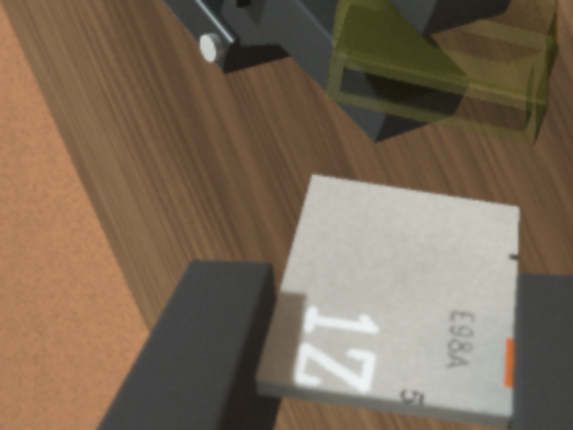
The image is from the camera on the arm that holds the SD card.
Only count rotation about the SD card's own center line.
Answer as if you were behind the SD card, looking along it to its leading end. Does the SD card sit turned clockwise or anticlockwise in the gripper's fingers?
clockwise
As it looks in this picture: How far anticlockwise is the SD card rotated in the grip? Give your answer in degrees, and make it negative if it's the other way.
-8
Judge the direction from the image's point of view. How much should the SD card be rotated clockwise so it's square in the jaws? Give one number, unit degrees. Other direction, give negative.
-8
